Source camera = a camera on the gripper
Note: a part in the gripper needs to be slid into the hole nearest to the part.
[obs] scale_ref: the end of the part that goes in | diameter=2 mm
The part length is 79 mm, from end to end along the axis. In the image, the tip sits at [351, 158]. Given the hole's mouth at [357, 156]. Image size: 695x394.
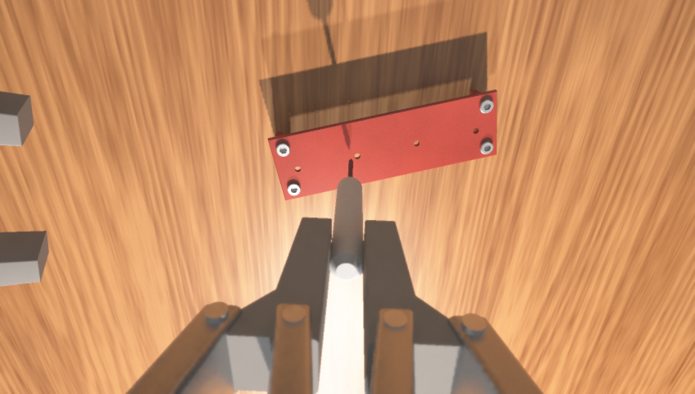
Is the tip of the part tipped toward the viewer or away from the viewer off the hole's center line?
Away
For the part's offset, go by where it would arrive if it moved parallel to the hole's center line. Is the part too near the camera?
Yes
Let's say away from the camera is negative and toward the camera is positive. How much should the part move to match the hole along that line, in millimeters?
-1.2 mm
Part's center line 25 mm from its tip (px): [350, 183]
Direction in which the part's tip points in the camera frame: [0.03, -0.47, 0.88]
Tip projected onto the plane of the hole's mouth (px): [350, 156]
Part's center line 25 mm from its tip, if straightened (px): [359, 183]
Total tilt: 9°
